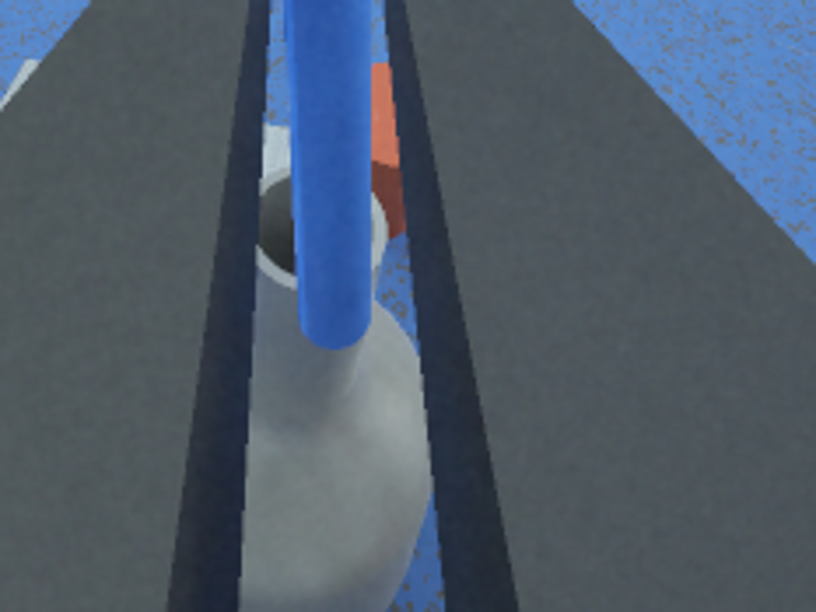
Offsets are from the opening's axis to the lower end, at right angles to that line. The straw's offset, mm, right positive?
5.0 mm
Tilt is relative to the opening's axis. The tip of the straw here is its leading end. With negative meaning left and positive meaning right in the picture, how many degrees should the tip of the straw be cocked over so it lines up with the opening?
-8°
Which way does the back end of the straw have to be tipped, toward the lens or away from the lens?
Toward the lens
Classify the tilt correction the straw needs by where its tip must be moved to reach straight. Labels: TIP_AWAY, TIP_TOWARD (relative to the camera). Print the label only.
TIP_AWAY
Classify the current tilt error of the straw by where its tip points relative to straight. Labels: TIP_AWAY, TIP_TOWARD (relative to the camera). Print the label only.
TIP_TOWARD
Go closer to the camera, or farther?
Farther.
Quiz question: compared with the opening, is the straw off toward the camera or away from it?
Toward it
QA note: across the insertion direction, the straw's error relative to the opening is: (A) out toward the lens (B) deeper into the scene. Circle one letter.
A
